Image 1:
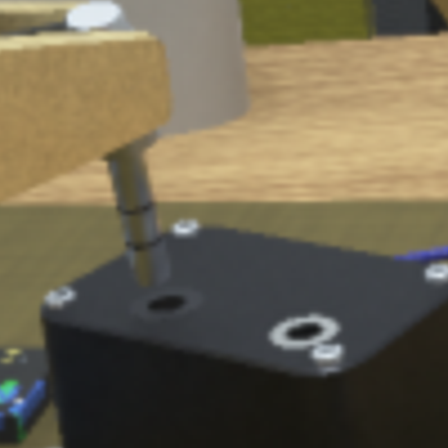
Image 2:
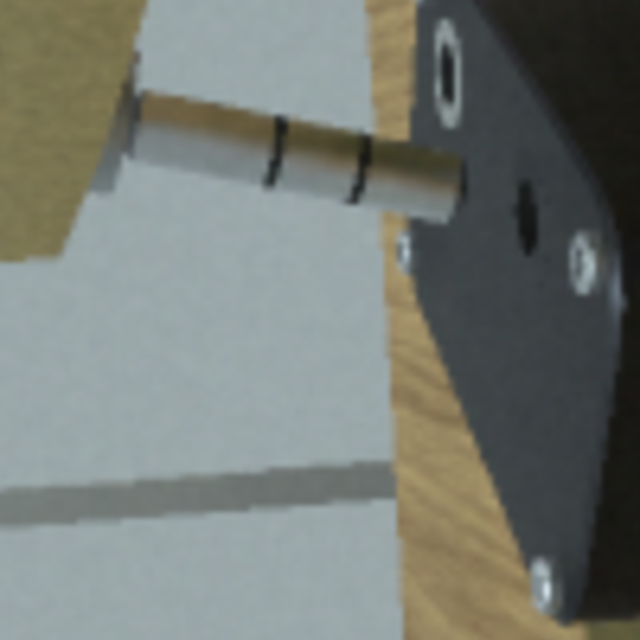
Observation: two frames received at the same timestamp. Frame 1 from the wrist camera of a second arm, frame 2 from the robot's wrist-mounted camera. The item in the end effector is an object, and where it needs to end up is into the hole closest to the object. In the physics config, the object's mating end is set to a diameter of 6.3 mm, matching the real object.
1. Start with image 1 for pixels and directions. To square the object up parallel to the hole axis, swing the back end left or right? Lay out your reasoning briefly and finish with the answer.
Tip at (153, 279)
50 mm back along its center line: (97, 35)
If it were straight, that would be at (114, 5)
The difference has a component of 20.4 px left
At about 6.4 px/mm, that's 20.4 / 6.4 = 3.2 mm
Its back end leans asin(3.2 / 50) = 4° that way, so its tip points right
=> Right
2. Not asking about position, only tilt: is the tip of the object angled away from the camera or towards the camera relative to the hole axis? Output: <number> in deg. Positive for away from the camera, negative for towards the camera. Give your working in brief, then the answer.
If it were straight, the object would be seen about 67° from end-on
It's seen about 53° from end-on
Its back end leans 67 - 53 = 14° towards the camera, so its tip points away from the camera
=> 14
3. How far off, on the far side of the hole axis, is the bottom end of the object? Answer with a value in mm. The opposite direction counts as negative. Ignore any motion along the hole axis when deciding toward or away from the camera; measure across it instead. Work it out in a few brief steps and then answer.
Image 1: tip at (153, 279), hole at (166, 304)
Image 2: tip at (460, 189), hole at (527, 217)
Let g be the gap along the axis, d the offset away from image 1's camera, and s the offset to the right in image 1
s ≈ -1.7 mm
In image 1 it looks 4.7 mm out along the axis: 0.91 g + 0.4 d = 4.7
In image 2 it looks -2.8 mm across the axis (down is positive): 0.96 d + 0.26 s = -2.8
Solving: g = 6.2 mm, d = -2.5 mm
=> -2.5
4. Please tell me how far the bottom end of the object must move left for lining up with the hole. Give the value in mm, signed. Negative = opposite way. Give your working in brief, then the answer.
Tip at (153, 279), hole at (166, 304)
Gap along the axis ≈ 6.2 mm
Pushed straight in, it lands at (157, 311)
Its miss has a component of 9.9 px left
Scale that way ≈ 5.93 px/mm
Offset = 9.9 / 5.93 = 1.7 mm
=> -1.7
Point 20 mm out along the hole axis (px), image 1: (152, 199)
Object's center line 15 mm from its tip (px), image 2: (295, 156)
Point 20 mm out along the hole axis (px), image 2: (306, 230)
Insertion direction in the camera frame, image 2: [1.00, -0.07, 0.07]
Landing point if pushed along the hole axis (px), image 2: (528, 186)
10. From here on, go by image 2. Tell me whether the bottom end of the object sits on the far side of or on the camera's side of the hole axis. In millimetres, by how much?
0.9 mm to the camera's side
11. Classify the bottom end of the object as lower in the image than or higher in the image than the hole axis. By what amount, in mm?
2.8 mm higher
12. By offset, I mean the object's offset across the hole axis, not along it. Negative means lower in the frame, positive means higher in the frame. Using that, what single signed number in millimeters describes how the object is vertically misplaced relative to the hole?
+2.8 mm
